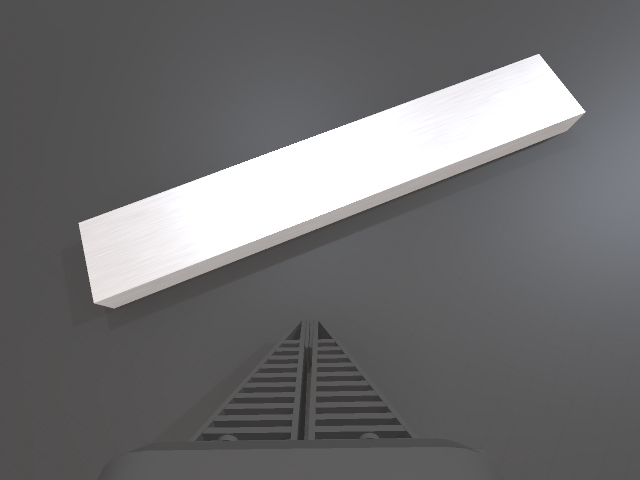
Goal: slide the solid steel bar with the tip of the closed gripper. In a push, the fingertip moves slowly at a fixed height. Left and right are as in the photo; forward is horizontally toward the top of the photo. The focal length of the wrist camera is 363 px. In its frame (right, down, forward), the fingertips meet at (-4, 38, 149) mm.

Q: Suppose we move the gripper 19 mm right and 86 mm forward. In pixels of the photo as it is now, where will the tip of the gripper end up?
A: (351, 150)

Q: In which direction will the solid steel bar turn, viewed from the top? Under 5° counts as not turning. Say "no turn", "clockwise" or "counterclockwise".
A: no turn
